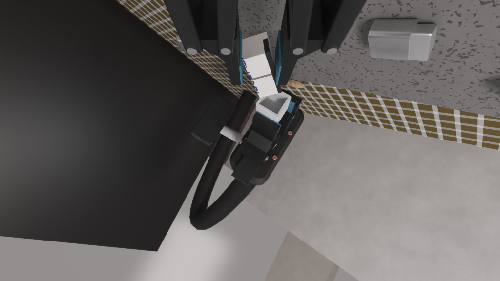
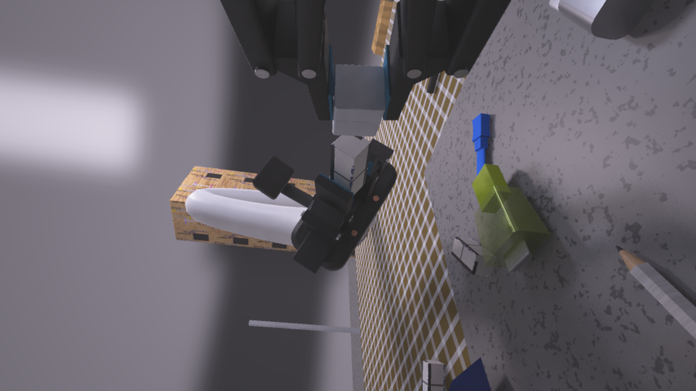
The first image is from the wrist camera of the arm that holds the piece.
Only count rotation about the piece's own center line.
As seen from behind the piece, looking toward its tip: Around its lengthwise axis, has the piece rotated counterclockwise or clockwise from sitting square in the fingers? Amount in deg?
counterclockwise, 5°
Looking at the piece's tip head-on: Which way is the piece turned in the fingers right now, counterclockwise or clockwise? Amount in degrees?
clockwise, 5°
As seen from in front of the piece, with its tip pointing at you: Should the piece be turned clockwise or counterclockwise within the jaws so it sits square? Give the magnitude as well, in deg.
counterclockwise, 5°
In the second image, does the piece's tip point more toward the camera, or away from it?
toward
